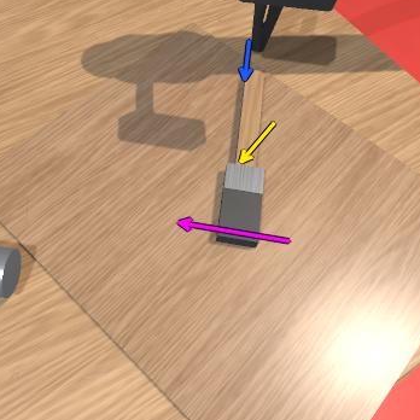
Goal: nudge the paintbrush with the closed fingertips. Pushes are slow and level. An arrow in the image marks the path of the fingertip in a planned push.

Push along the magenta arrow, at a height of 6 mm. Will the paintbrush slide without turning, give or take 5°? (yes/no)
no
